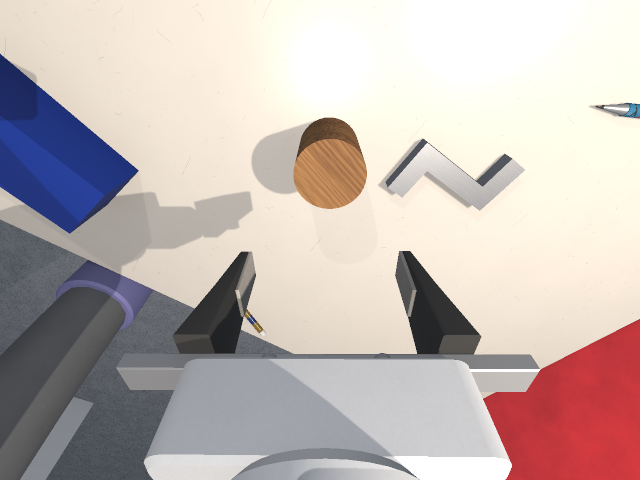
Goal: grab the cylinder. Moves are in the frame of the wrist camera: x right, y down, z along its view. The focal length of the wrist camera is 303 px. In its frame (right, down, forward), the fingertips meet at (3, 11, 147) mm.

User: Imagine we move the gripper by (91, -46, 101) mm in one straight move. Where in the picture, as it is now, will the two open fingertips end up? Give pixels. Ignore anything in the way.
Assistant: (392, 198) and (477, 197)

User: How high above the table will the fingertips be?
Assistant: 54 mm

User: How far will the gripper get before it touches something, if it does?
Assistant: All the way
